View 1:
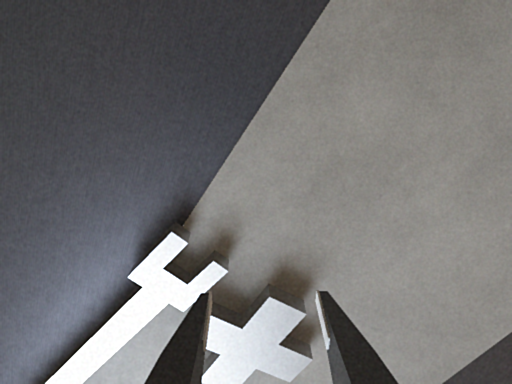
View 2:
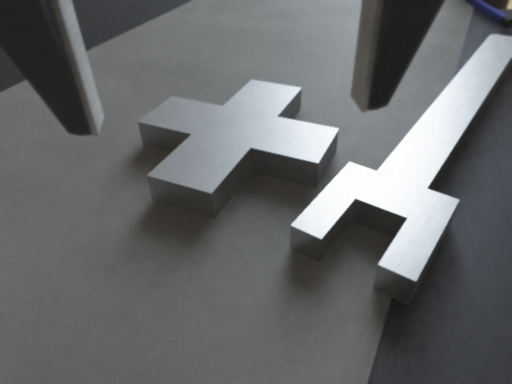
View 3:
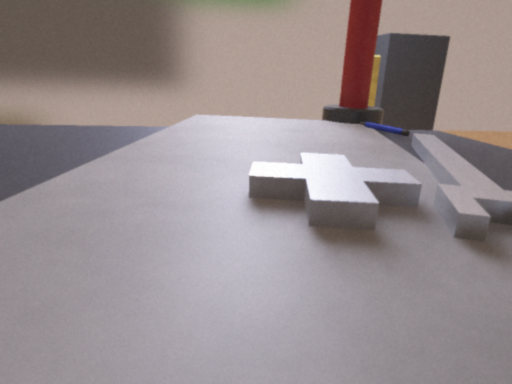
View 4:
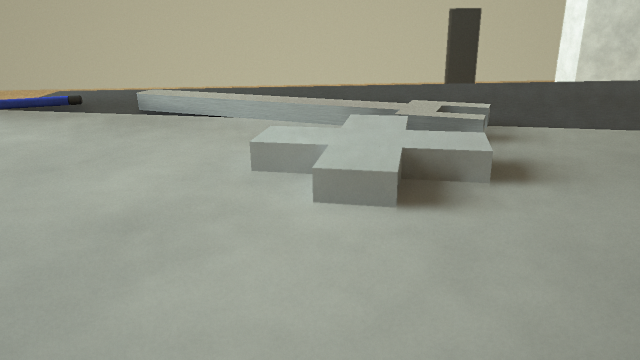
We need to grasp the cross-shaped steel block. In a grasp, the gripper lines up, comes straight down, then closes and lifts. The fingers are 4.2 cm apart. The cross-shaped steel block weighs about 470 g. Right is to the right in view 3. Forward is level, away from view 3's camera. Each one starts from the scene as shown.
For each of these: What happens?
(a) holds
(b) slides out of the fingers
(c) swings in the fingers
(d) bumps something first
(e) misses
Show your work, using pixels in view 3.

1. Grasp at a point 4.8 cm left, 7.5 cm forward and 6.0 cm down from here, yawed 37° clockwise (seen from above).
Open fingertips: (297, 172) and (384, 179)
Their height above the table: 1.8 cm
Way in: clear.
Between the pads: nothing. They close 0.5 cm short of it.
Answer: e

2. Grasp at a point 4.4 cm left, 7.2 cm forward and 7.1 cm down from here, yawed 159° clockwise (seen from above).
Open fingertips: (324, 209) and (365, 189)
Their height above the table: 0.8 cm
Way in: a finger hits the cross-shaped steel block at (372, 181).
Answer: d
